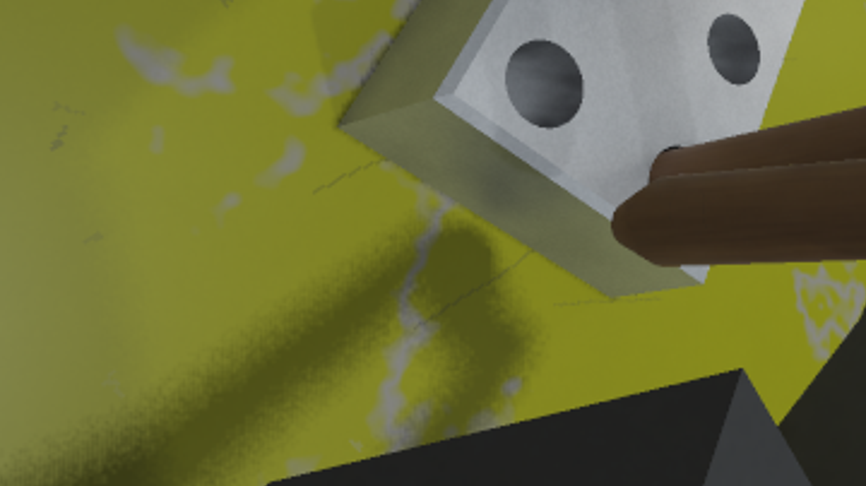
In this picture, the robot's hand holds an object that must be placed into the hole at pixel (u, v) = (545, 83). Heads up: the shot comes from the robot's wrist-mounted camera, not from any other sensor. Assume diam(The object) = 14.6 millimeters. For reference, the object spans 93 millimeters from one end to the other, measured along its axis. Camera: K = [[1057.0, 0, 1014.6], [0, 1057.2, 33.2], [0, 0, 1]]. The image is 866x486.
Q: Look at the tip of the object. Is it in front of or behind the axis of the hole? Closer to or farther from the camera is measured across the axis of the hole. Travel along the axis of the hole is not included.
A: in front

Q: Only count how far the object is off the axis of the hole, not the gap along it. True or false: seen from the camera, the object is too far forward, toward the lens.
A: True

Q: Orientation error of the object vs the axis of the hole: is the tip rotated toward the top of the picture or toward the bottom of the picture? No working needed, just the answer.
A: up

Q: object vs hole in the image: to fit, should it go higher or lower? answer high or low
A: high

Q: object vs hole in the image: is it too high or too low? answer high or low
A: low

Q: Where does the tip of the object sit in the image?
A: (629, 223)

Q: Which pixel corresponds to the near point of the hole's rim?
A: (506, 90)

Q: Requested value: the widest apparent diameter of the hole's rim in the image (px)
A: 91 px

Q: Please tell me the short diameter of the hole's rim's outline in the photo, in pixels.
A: 76 px

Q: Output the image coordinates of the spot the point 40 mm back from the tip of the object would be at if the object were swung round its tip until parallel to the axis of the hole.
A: (816, 188)

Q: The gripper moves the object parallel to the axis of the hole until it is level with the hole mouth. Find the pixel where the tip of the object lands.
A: (561, 236)
